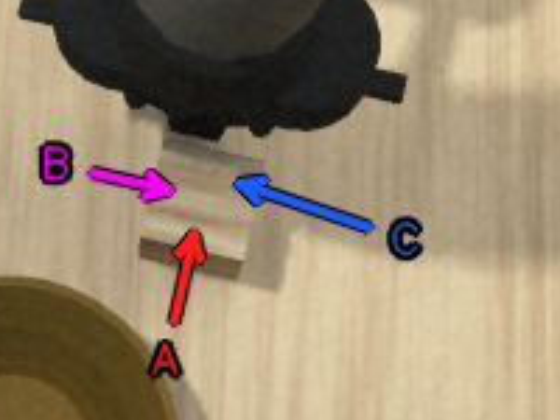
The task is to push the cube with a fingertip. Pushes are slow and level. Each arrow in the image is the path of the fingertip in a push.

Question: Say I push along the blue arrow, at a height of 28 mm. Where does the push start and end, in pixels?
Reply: From (368, 227) to (240, 183)

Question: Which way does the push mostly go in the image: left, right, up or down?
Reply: left

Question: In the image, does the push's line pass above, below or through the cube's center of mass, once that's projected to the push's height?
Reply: Above it

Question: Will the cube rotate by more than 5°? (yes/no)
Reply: yes
